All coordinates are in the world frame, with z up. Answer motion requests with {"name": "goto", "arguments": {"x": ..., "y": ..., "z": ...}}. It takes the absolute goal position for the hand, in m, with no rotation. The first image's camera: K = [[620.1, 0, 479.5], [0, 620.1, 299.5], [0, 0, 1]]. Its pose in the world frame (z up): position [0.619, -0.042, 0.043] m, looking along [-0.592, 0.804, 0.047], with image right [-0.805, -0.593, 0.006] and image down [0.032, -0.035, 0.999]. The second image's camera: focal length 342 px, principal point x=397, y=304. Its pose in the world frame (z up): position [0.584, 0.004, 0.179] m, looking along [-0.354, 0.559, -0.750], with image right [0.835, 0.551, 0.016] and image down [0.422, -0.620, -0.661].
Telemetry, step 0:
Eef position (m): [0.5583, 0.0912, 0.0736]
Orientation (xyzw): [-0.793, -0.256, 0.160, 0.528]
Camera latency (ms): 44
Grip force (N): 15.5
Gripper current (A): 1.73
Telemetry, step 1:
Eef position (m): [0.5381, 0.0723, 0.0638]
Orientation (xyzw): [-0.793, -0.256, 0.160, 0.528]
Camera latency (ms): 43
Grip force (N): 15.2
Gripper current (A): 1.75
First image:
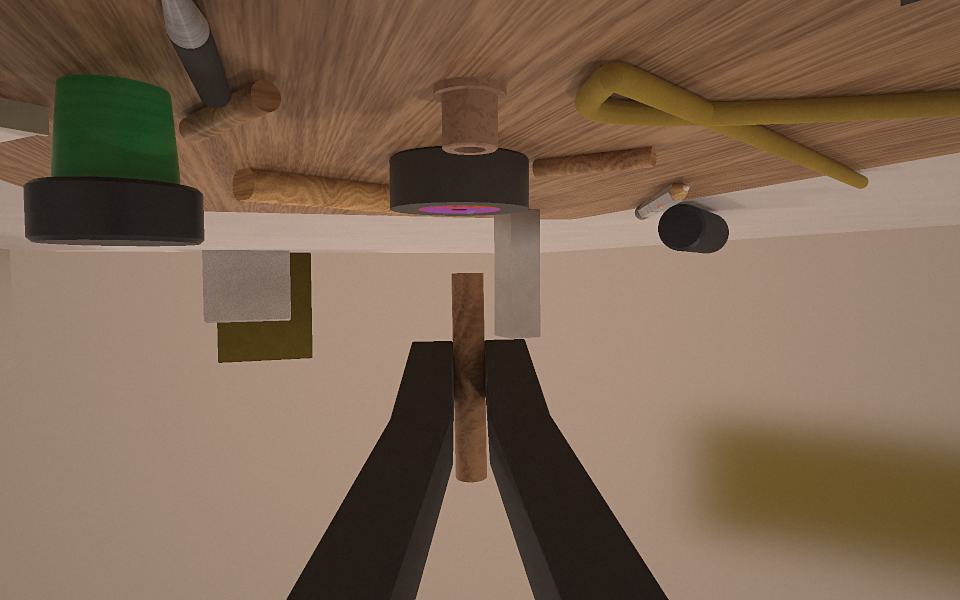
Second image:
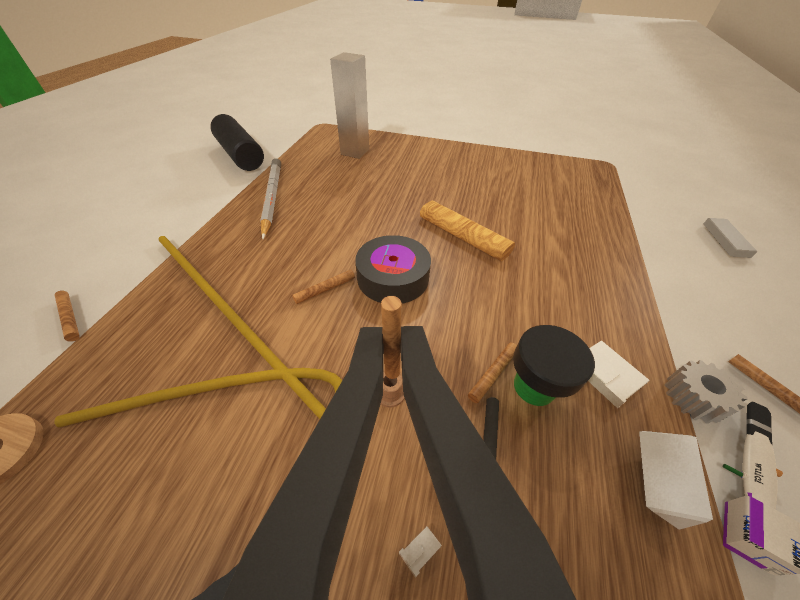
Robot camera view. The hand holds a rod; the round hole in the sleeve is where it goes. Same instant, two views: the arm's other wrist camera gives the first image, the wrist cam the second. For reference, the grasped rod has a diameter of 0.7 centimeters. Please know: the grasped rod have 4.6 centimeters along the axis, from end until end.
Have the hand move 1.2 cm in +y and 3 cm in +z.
{"name": "goto", "arguments": {"x": 0.5381, "y": 0.0843, "z": 0.0938}}

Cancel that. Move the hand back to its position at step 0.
{"name": "goto", "arguments": {"x": 0.5583, "y": 0.0912, "z": 0.0736}}

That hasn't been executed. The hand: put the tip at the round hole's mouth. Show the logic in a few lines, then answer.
Now at [0.5381, 0.0723, 0.0638]
Move by [-0.0075, 0.0092, -0.0290]
x: 0.5381 - 0.0075 = 0.5306
y: 0.0723 + 0.0092 = 0.0815
z: 0.0638 - 0.0290 = 0.0348
Final answer: {"name": "goto", "arguments": {"x": 0.5306, "y": 0.0815, "z": 0.0348}}
